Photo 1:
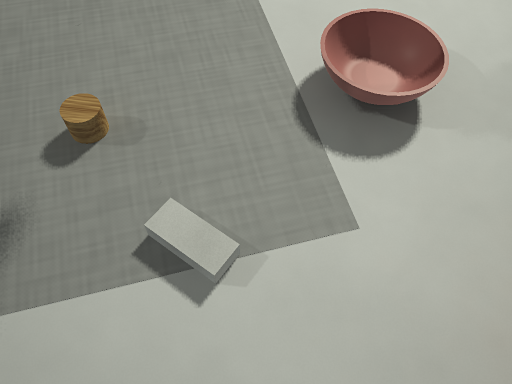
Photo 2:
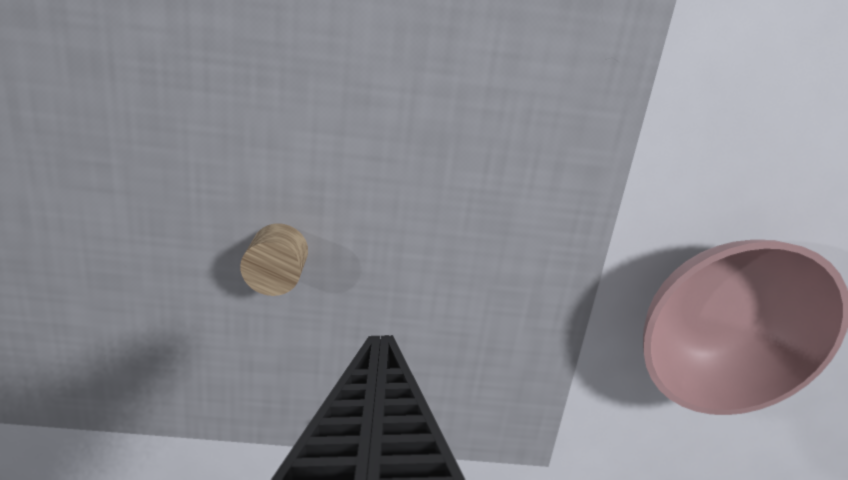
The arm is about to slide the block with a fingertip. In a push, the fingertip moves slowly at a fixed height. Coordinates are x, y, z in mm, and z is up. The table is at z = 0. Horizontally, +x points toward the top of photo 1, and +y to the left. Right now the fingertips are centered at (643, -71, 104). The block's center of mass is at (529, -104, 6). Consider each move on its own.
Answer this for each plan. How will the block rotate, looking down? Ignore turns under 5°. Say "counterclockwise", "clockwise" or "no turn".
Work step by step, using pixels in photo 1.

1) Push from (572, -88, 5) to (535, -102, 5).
Center of mass: (192, 239)
Path: (171, 175) to (188, 231)
Looking along the push, its line passes 1 mm right of the center of mass.
The fingertip meets that side 55° from head-on, so it slides along it, and the force ends up right of the center of mass.
That turns it counterclockwise.
Answer: counterclockwise

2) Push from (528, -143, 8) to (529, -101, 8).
Center of mass: (192, 239)
Path: (262, 239) to (186, 238)
The line of the push goes through the center of mass.
The fingertip meets that side 55° from head-on, so it slides along it, and the force ends up left of the center of mass.
That turns it clockwise.
Answer: clockwise

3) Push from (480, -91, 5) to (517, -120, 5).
Center of mass: (192, 239)
Path: (157, 330) to (220, 260)
Looking along the push, its line passes 20 mm right of the center of mass.
Pushing on the right turns it counterclockwise.
Answer: counterclockwise
